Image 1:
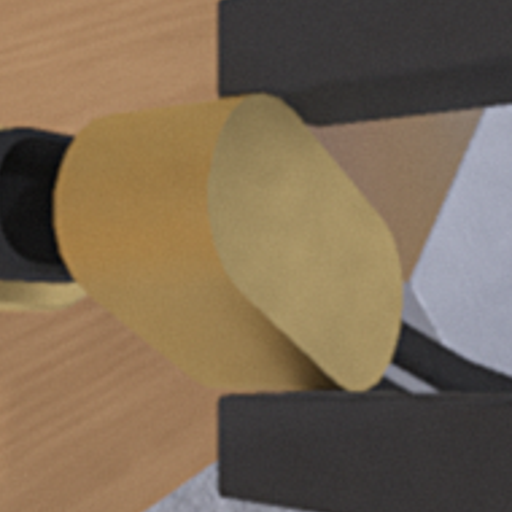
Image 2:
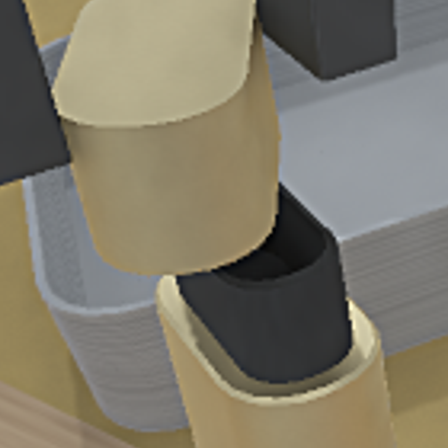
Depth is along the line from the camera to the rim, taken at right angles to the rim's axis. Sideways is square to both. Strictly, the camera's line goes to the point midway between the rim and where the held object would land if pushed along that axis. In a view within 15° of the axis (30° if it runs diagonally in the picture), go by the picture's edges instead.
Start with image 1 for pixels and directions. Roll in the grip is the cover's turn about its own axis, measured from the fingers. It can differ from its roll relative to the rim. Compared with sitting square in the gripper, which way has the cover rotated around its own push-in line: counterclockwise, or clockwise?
It has rotated clockwise, by 27 degrees.

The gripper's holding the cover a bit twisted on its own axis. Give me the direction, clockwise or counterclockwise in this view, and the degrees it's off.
Clockwise, 27°

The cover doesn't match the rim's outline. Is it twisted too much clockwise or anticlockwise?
clockwise

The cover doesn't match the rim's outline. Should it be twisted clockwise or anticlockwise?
anticlockwise

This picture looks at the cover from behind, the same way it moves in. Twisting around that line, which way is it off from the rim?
Clockwise.

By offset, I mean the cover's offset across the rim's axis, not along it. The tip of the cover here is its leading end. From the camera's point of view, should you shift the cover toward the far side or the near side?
The near side

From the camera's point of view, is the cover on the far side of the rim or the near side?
The far side

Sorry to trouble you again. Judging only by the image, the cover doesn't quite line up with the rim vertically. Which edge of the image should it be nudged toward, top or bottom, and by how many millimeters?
Top, 6 mm

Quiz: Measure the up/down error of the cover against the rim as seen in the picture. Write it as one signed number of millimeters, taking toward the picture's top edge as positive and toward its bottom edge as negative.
-6 mm

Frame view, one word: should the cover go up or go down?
up
